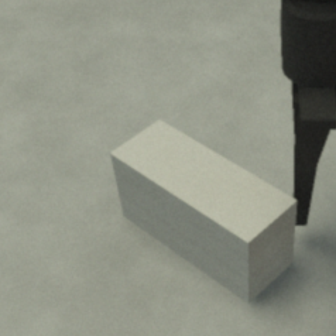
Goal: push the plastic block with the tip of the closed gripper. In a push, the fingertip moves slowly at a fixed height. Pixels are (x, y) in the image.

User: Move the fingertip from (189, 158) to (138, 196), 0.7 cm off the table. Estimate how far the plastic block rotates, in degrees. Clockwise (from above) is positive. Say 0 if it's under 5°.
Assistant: -28
